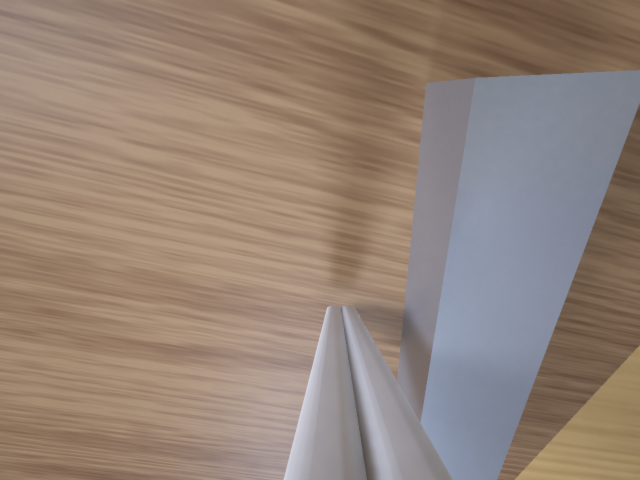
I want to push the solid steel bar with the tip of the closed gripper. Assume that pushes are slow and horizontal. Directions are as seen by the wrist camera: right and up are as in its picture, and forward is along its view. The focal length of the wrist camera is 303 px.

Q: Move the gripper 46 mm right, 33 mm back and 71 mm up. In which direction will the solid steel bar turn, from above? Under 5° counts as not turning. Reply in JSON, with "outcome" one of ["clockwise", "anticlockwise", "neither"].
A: {"outcome": "clockwise"}
